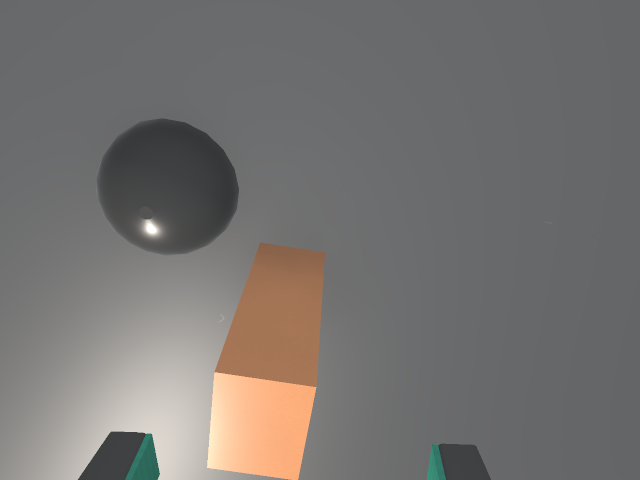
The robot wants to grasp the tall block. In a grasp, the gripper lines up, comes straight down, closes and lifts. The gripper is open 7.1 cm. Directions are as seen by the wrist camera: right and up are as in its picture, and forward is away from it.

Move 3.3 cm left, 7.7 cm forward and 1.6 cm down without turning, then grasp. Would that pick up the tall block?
No

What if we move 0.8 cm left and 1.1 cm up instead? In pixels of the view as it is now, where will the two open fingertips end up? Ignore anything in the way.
(127, 411) and (398, 421)

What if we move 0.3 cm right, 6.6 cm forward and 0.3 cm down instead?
(221, 387) and (399, 393)

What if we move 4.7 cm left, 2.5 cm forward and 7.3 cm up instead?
(33, 186) and (257, 191)
